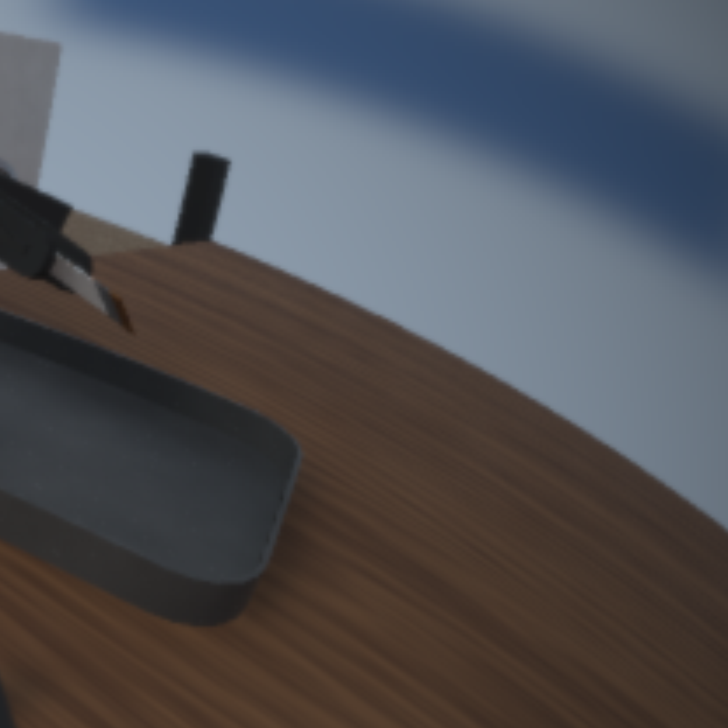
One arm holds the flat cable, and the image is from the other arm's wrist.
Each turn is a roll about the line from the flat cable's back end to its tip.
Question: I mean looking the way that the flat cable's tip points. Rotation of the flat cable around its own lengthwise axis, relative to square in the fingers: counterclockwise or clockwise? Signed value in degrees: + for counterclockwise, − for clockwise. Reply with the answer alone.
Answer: 32
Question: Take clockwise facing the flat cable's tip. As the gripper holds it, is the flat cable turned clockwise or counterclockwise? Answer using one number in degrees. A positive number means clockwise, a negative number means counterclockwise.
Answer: 32
